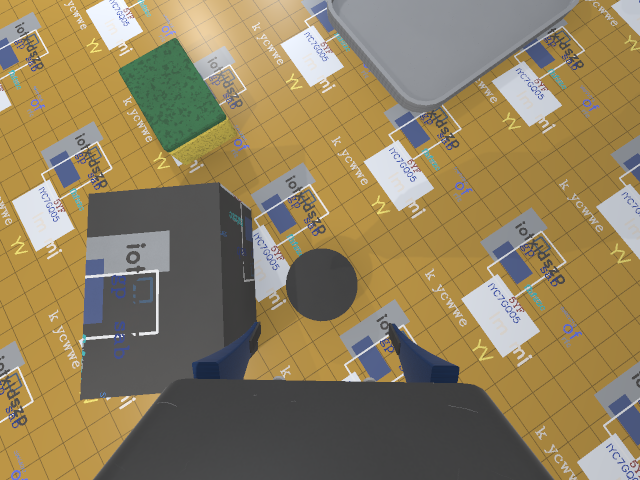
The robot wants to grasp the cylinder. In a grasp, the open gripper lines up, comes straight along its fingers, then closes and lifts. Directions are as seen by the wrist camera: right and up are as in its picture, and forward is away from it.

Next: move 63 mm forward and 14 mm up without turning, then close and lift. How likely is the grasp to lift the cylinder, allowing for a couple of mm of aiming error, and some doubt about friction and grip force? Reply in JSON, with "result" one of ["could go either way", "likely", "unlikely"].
{"result": "could go either way"}
